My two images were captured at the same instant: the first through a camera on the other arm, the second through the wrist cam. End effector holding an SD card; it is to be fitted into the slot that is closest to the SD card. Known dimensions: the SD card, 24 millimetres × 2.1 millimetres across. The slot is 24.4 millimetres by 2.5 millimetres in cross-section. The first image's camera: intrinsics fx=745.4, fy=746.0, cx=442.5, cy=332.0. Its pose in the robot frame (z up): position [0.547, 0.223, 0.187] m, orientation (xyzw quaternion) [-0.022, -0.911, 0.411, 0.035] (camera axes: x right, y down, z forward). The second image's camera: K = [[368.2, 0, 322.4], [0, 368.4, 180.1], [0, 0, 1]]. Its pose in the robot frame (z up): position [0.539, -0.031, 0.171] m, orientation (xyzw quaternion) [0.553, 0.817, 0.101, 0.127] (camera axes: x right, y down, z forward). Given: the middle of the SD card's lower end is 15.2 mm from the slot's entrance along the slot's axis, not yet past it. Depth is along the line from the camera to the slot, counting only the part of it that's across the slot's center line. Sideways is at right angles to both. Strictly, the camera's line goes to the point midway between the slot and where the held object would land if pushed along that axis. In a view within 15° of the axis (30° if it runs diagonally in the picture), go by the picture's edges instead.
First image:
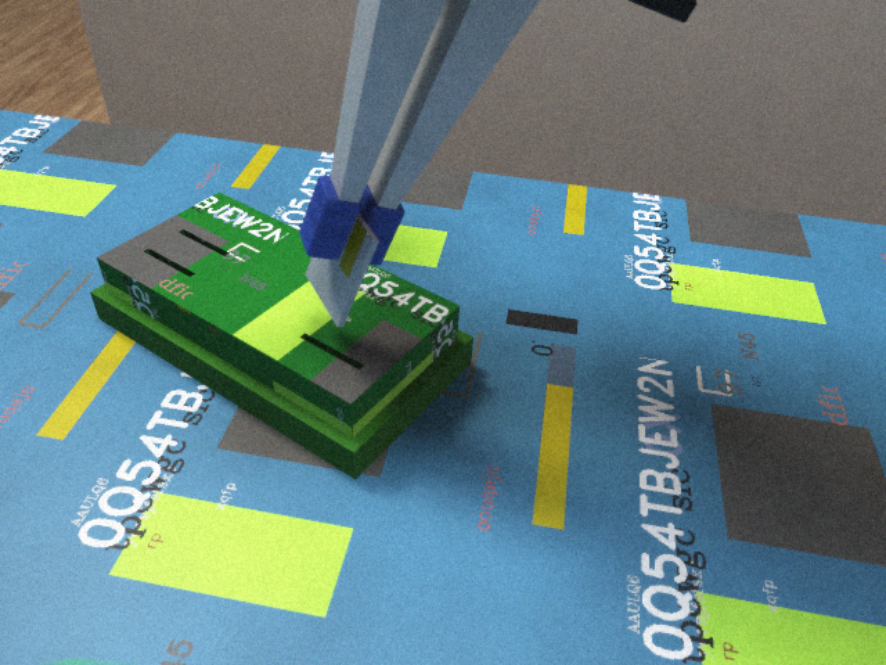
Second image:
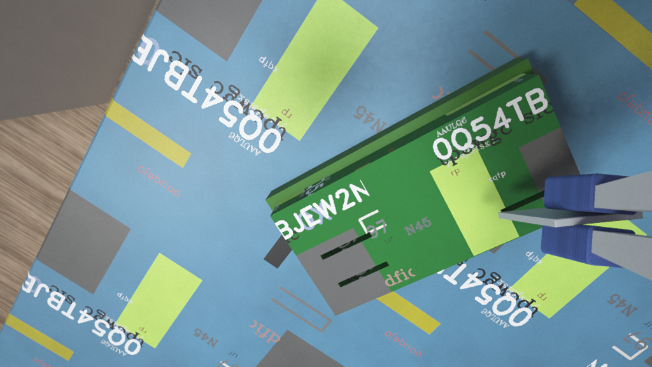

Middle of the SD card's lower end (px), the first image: (323, 300)
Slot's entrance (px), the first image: (331, 351)
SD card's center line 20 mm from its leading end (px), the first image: (343, 248)
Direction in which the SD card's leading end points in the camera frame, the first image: [-0.38, 0.73, 0.57]
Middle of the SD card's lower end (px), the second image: (531, 211)
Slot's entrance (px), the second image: (531, 199)
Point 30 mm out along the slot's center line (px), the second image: (573, 232)
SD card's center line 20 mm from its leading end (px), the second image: (569, 215)
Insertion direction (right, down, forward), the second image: [0.10, -0.31, 0.95]
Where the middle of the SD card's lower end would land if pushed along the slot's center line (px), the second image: (514, 197)
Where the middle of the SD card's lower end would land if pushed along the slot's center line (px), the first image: (326, 337)

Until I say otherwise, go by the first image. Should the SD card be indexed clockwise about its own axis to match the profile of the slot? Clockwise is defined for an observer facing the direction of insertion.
No

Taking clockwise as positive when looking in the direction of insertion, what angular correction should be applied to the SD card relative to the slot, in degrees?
-23.9°

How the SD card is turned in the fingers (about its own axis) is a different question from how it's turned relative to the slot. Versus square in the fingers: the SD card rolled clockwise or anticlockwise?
Anticlockwise

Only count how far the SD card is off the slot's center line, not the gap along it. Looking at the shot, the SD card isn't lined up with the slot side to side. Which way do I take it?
Right

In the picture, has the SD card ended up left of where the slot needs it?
Yes

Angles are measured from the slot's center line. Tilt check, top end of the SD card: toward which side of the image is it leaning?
Right

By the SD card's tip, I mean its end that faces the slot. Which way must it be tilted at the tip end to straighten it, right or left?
right

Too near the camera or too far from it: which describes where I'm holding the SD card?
Too far from it.

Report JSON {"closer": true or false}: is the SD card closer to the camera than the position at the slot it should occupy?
{"closer": false}

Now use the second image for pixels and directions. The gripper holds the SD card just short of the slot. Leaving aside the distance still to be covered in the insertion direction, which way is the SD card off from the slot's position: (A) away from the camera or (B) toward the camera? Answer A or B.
B
